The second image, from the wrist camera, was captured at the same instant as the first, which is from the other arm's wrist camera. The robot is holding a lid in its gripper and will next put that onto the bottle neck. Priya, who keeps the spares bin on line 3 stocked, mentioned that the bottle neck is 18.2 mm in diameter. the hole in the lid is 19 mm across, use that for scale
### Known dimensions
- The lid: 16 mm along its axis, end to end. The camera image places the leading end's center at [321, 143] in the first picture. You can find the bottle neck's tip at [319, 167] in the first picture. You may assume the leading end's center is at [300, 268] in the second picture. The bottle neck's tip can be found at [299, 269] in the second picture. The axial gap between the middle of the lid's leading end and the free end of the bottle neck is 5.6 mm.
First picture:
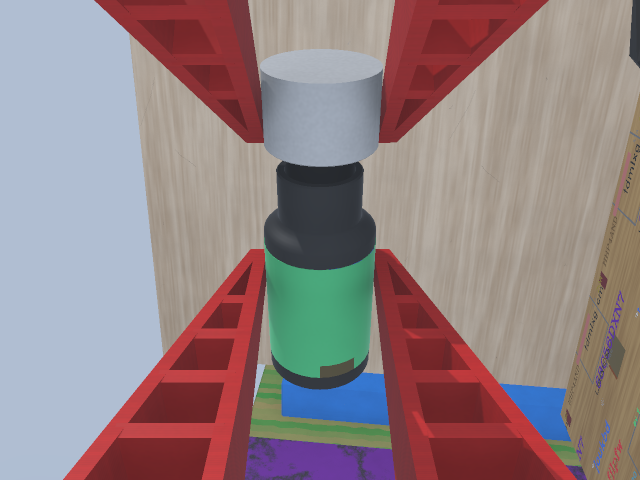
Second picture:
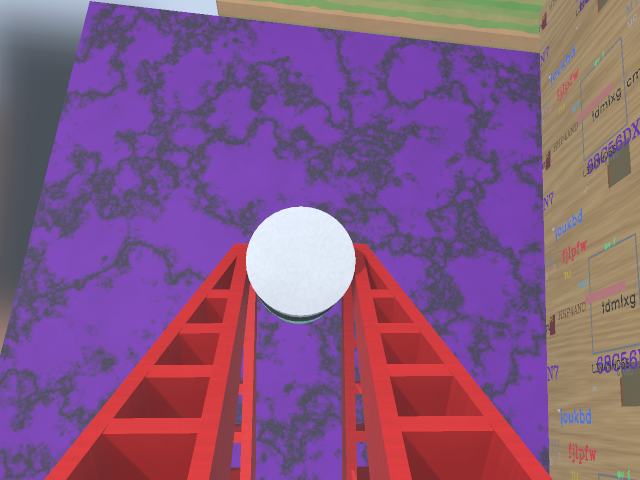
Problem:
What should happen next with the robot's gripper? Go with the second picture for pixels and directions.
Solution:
It's lined up and straight, so guide it straight on.
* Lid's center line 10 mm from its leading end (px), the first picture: [321, 94]
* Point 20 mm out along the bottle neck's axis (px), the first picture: [319, 71]
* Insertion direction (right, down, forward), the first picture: [0.00, 0.85, 0.53]
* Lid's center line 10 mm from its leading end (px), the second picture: [300, 263]
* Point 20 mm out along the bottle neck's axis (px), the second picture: [299, 259]
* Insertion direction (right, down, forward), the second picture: [-0.03, 0.16, 0.99]
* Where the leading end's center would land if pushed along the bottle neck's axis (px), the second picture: [300, 270]
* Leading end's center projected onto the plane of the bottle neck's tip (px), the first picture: [321, 168]
